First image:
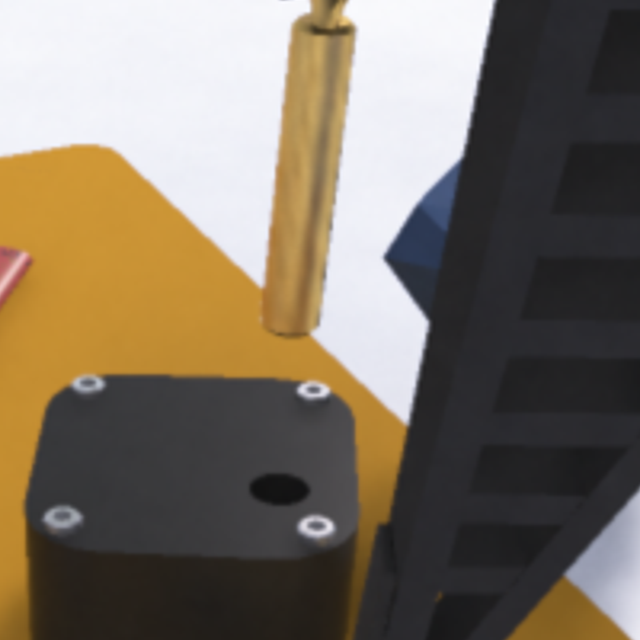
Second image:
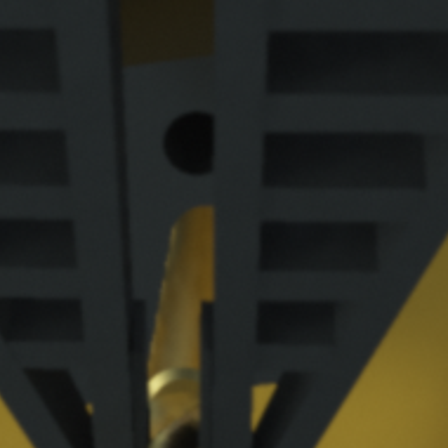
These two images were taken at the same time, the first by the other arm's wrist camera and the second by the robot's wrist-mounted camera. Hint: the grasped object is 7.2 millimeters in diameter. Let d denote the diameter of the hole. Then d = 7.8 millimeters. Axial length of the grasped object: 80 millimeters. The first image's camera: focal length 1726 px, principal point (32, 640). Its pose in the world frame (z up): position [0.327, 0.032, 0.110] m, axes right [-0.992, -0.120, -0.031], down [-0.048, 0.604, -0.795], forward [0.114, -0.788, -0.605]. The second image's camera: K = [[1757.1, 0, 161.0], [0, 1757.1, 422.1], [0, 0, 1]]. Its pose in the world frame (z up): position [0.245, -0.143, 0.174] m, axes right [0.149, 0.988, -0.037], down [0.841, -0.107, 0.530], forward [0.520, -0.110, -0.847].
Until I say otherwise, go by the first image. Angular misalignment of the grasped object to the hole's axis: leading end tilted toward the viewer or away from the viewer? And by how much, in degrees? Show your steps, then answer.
Leading end at (289, 326)
30 mm back along its center line: (318, 74)
If it were straight, that would be at (305, 77)
The difference has a component of 3.2 px away from the viewer
At about 3.19 px/mm, that's 3.2 / 3.19 = 1.0 mm
Its tail end leans asin(1.0 / 30) = 2° that way, so its leading end points toward the viewer
So: toward, 2 deg
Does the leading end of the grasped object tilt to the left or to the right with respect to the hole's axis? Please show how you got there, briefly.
Leading end at (289, 326)
30 mm back along its center line: (318, 74)
If it were straight, that would be at (305, 77)
The difference has a component of 13.0 px to the right
At about 9.28 px/mm, that's 13.0 / 9.28 = 1.4 mm
Its tail end leans asin(1.4 / 30) = 3° that way, so its leading end points to the left
So: left
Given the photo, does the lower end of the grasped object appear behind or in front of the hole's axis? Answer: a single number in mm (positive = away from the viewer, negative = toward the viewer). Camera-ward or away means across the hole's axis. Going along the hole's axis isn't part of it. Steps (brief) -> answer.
The first image: leading end at (289, 326), hole at (279, 489)
The second image: leading end at (207, 236), hole at (197, 143)
Let g be the gap along the axis, d the offset away from the first image's camera, and s the offset to the right in the first image
s ≈ -0.1 mm
In the first image it looks 19.3 mm out along the axis: 0.85 g + 0.53 d = 19.3
In the second image it looks 1.5 mm across the axis (right is positive): -0.99 d - 0.16 s = 1.5
Solving: g = 23.6 mm, d = -1.5 mm
So: -1.5
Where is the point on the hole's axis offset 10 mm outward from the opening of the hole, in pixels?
(283, 421)
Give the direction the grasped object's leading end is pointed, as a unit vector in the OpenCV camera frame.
[-0.02, 0.81, 0.58]
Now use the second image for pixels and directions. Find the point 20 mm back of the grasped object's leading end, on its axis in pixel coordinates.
(195, 324)
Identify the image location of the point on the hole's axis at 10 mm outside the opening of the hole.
(195, 180)
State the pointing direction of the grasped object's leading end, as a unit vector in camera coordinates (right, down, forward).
[0.08, -0.49, 0.87]
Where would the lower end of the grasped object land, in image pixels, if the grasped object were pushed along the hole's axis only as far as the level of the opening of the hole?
(210, 143)
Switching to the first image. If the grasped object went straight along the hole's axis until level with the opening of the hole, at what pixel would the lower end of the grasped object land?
(278, 495)
